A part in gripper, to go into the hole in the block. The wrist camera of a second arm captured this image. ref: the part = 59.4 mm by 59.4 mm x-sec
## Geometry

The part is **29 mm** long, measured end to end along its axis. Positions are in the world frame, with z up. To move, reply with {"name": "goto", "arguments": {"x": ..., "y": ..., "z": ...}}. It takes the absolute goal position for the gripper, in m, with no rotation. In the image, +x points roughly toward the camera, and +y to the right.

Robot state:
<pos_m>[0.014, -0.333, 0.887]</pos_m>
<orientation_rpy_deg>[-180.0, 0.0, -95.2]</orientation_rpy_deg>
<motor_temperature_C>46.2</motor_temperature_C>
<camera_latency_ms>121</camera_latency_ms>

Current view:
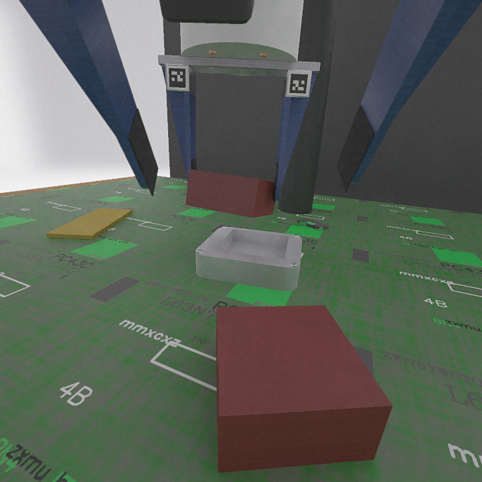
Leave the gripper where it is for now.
{"name": "goto", "arguments": {"x": 0.014, "y": -0.333, "z": 0.887}}
